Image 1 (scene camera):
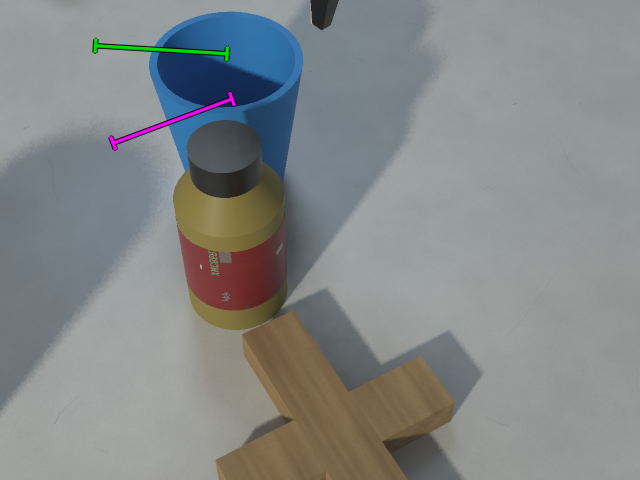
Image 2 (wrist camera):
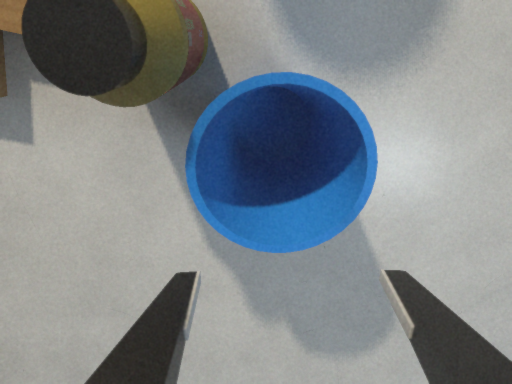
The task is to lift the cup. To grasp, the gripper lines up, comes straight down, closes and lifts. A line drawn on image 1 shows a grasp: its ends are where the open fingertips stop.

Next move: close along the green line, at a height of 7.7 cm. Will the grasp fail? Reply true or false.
true
